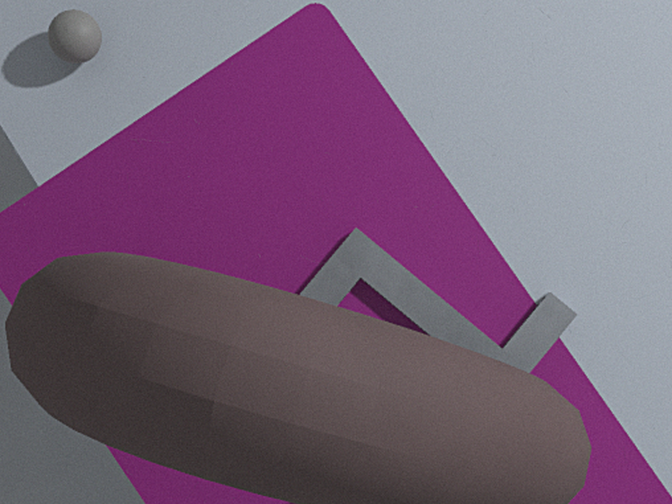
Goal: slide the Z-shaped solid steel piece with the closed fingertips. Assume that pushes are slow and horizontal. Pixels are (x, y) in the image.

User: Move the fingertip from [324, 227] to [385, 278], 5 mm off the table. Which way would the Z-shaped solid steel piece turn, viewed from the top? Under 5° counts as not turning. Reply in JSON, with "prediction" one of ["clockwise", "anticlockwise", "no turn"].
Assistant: {"prediction": "no turn"}
